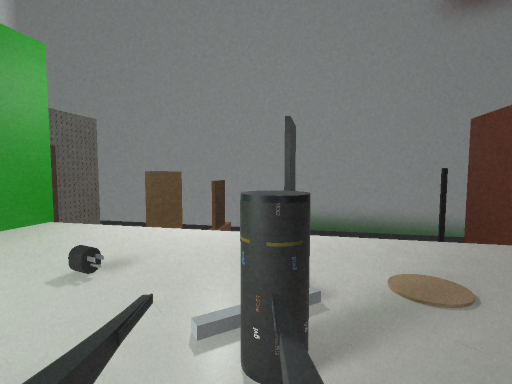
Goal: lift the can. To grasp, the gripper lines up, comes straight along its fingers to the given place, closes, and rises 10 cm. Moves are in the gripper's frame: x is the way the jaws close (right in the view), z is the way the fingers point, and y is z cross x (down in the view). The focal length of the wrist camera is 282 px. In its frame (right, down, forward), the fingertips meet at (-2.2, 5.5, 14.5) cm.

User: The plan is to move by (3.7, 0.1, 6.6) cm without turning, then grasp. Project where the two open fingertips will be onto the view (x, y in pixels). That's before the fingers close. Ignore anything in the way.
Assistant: (234, 260) and (315, 260)

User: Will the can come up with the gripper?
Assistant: Yes.
